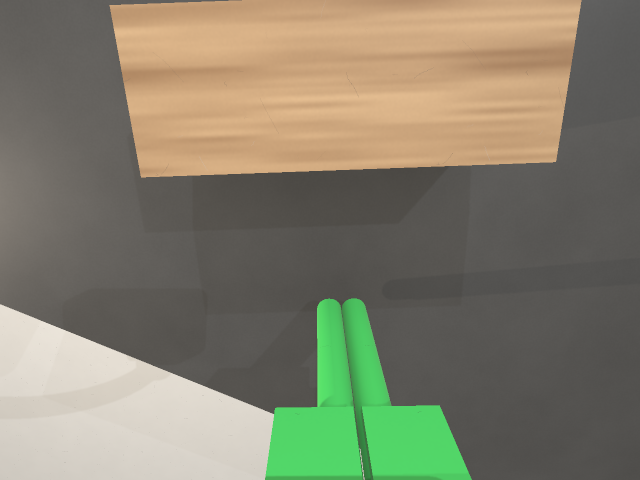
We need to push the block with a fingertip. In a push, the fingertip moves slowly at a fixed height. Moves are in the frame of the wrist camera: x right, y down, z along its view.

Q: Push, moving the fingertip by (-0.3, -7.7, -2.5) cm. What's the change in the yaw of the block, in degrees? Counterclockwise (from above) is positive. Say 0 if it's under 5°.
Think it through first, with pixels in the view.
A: The push goes from (341, 308) to (335, 109).
In the view, it goes mostly up.
The center of mass is at (339, 95).
The push's line passes through the center of mass.
Pushing up, through the center of mass, slides it with almost no turn.
Answer: 0

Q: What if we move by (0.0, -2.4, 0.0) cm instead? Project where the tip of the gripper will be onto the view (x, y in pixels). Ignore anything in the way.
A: (341, 251)
